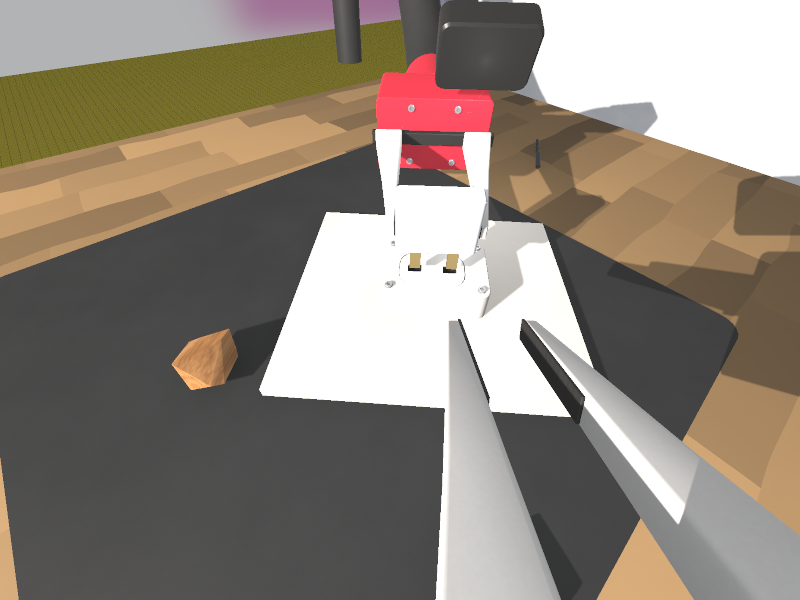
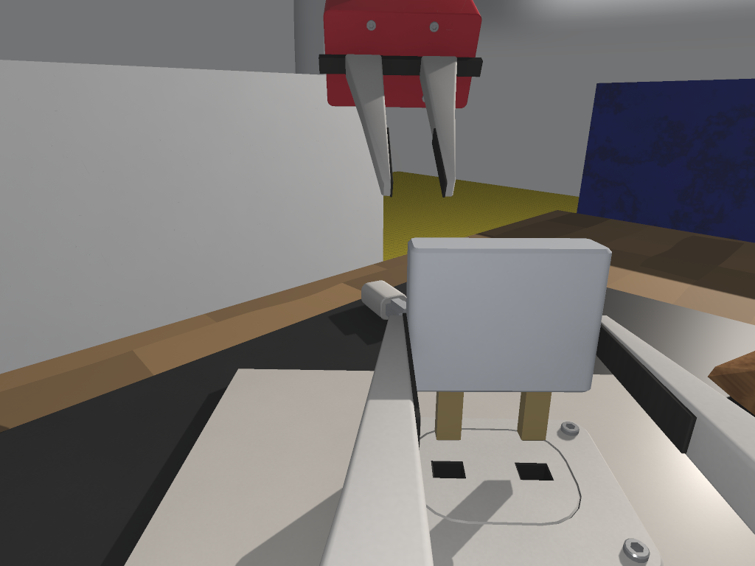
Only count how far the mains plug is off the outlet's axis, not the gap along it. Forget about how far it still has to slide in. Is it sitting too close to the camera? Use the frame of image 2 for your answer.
No
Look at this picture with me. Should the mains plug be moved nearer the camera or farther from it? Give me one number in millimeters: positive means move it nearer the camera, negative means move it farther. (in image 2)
+4.9 mm
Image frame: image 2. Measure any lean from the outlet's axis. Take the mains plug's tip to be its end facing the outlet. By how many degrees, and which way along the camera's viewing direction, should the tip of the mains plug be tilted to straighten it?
3.8° away from the camera
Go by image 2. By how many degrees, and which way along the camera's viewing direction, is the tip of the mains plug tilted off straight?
3.8° toward the camera
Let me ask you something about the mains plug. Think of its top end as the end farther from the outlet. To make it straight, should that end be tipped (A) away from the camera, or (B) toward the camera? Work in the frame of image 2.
B
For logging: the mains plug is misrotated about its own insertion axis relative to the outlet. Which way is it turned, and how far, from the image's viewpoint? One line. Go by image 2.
counterclockwise 1.7 degrees
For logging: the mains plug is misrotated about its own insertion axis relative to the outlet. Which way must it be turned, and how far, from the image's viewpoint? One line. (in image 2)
clockwise 1.7 degrees
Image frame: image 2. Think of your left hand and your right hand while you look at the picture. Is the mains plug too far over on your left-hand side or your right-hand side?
It's too far over on the left-hand side.
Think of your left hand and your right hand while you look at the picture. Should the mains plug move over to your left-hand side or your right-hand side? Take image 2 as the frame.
It should move over to the right-hand side.
